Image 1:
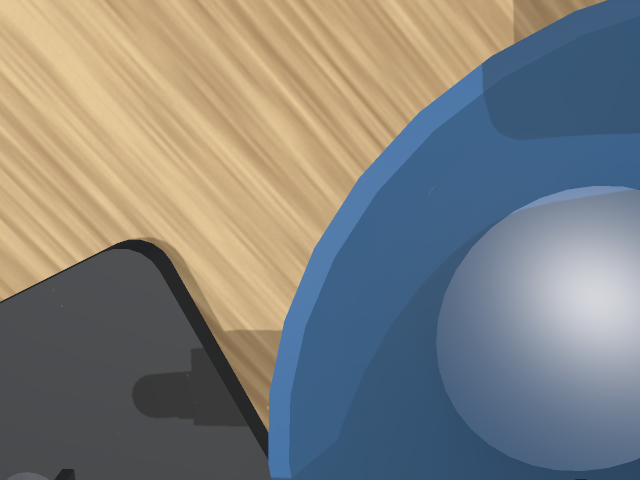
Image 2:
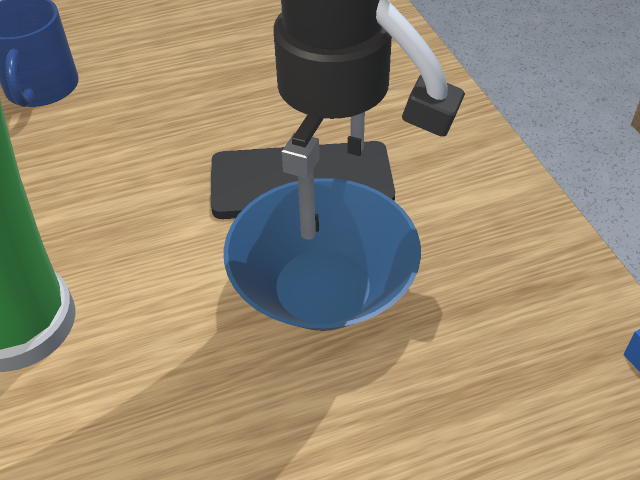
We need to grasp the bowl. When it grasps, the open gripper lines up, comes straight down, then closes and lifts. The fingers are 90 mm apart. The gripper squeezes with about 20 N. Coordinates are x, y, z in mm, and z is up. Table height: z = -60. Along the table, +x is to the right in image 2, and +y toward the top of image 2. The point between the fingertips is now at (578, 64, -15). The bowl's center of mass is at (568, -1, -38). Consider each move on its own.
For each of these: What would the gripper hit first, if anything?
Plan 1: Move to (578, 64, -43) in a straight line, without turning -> Nothing
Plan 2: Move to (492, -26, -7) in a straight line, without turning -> The bowl
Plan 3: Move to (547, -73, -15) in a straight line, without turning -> The bowl
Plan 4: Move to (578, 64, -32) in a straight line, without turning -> Nothing
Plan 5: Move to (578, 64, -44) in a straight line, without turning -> Nothing
